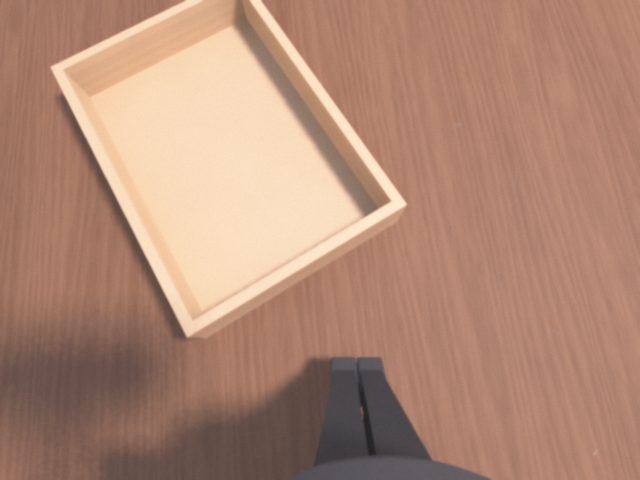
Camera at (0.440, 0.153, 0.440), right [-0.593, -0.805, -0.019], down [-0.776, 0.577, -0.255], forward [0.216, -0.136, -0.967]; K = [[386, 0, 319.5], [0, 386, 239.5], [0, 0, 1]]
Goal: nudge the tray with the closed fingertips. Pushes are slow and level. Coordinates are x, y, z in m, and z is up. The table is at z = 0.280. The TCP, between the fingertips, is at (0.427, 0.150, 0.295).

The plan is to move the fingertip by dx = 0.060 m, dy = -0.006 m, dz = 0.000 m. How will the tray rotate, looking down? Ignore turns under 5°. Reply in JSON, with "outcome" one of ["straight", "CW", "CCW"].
{"outcome": "straight"}
